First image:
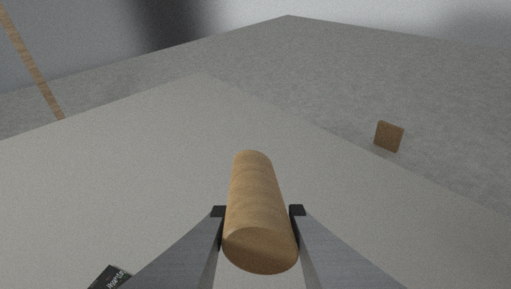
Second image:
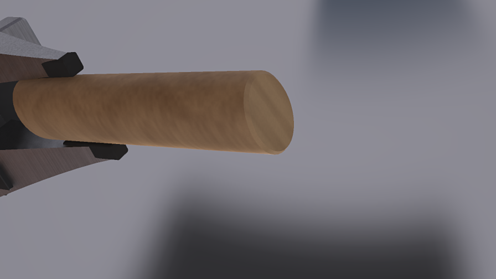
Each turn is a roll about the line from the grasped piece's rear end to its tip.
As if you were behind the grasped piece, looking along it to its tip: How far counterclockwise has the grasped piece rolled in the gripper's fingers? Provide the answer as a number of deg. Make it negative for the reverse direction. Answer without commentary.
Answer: -20

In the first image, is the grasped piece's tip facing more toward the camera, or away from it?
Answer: away

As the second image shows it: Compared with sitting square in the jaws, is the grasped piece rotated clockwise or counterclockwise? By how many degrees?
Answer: 20° counterclockwise

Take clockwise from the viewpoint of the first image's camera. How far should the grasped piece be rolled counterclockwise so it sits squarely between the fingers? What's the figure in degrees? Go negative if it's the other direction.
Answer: 20
